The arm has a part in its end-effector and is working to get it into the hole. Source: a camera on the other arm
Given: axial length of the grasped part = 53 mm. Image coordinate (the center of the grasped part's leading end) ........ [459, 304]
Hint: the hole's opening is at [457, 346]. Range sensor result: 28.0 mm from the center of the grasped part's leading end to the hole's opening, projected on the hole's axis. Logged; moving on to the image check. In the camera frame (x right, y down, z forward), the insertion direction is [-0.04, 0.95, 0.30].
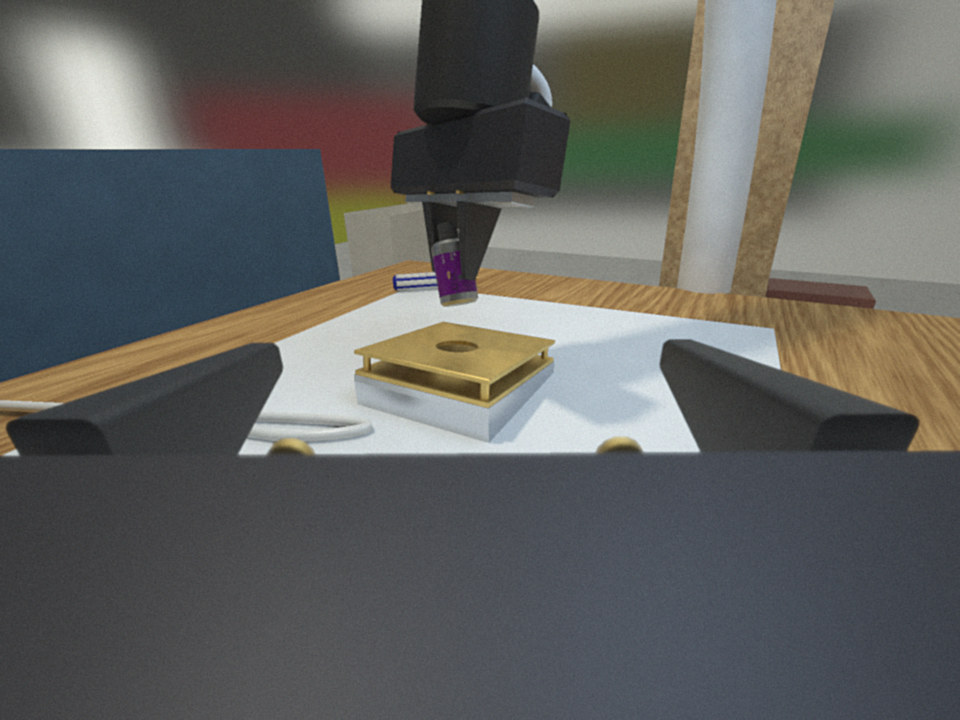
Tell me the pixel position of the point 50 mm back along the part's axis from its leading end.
[447, 228]

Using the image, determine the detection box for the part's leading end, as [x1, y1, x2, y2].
[443, 301, 475, 307]

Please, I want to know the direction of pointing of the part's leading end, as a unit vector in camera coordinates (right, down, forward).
[0.16, 0.99, 0.06]

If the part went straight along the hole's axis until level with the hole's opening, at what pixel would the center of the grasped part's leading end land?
[459, 345]

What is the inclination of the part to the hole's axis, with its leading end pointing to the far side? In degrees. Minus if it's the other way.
-15

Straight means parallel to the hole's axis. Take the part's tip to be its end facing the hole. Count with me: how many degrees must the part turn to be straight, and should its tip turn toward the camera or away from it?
15 degrees, away from the camera.

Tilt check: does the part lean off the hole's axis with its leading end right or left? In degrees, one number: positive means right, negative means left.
11

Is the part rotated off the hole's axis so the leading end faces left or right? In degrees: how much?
right, 11°

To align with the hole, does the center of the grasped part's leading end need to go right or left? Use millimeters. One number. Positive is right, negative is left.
-1.3

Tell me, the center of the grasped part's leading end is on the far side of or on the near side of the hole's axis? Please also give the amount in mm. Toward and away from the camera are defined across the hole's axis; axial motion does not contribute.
Hard to tell from this view: probably between 3.0 mm to the near side and 8.0 mm to the far side. A closer look or another angle would help.

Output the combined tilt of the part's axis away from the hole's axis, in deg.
18°
